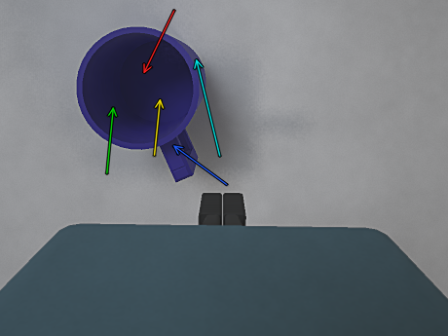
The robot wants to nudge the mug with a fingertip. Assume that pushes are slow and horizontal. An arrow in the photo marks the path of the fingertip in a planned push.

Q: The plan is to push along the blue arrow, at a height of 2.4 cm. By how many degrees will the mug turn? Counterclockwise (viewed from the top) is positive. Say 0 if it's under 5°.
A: -15
